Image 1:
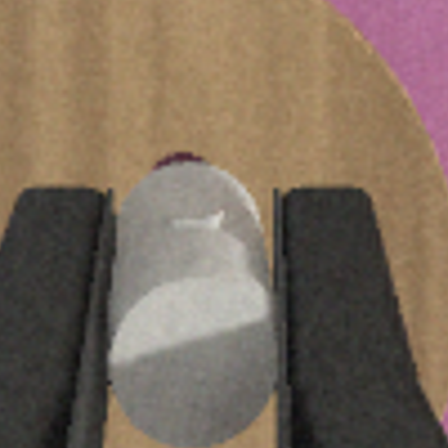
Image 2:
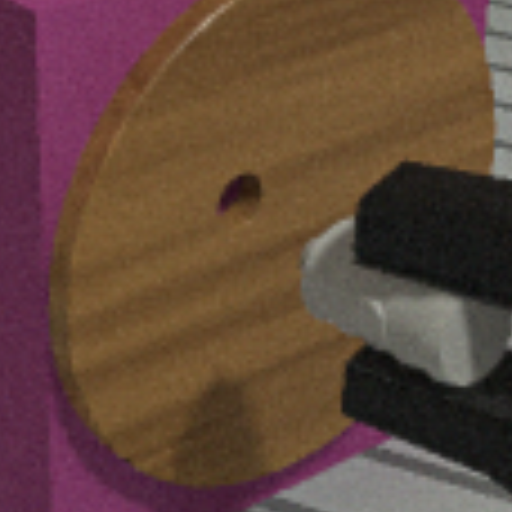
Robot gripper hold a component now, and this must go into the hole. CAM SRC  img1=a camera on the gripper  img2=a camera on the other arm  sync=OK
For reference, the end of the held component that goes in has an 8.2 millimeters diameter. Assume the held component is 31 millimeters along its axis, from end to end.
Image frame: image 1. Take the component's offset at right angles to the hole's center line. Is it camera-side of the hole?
Yes.
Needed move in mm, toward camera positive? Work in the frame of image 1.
-5 mm
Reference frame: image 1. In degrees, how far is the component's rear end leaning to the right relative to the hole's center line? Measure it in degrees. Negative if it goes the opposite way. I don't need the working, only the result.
4.0
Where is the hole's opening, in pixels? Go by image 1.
(182, 187)
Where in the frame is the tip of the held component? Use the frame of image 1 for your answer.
(186, 215)
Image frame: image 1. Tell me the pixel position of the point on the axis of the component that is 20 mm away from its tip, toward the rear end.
(191, 302)
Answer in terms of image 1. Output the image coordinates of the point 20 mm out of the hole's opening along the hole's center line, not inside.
(172, 256)
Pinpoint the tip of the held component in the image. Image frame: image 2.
(315, 257)
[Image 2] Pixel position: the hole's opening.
(240, 201)
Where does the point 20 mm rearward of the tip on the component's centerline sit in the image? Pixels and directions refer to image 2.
(417, 306)
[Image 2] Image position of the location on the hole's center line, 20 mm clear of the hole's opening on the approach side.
(331, 252)
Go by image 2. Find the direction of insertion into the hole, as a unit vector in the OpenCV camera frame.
[-0.66, -0.44, 0.61]
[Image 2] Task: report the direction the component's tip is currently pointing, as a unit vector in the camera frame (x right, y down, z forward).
[-0.66, -0.38, 0.65]
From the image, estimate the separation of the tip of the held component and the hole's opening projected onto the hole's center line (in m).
0.022
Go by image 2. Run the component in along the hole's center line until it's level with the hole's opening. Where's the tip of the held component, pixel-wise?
(215, 200)
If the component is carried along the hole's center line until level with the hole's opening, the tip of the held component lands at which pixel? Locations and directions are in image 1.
(195, 147)
